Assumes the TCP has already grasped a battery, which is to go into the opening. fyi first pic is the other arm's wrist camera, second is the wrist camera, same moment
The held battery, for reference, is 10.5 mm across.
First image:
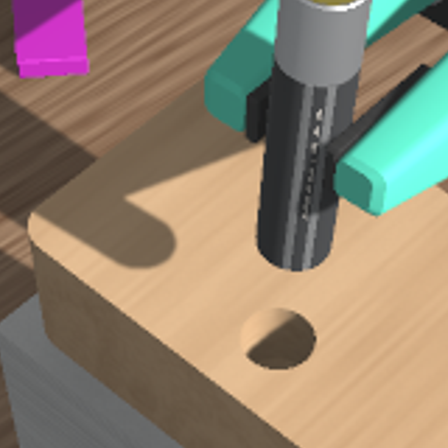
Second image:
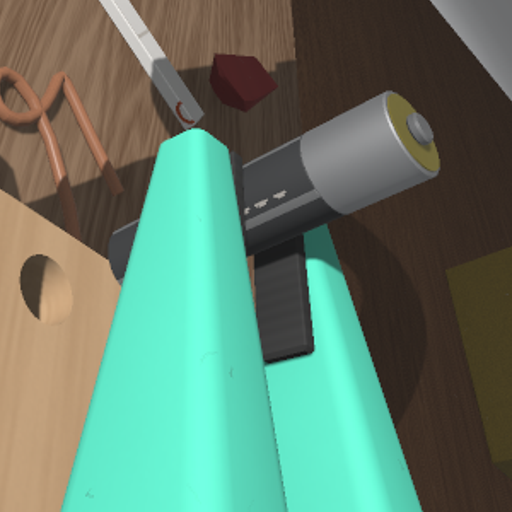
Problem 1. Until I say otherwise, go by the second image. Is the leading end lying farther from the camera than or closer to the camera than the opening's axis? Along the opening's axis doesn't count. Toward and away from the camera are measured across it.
closer
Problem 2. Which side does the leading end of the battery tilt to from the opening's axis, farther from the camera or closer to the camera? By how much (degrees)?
3 degrees farther
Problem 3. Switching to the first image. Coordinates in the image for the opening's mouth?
(277, 338)
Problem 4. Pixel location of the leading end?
(293, 242)
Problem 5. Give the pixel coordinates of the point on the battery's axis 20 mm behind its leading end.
(307, 133)
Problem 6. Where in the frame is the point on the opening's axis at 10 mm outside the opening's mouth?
(279, 294)
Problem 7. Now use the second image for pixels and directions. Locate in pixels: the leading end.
(132, 264)
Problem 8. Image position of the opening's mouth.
(46, 289)
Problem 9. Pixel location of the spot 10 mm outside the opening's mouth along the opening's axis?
(92, 267)
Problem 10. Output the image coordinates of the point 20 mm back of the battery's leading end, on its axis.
(243, 211)
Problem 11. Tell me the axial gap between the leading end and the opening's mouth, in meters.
0.0183
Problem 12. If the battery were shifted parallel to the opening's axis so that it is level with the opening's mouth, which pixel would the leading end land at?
(45, 304)
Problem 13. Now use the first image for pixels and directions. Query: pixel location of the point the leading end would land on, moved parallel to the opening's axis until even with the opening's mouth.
(289, 327)
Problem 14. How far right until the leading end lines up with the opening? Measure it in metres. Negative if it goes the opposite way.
-0.0016
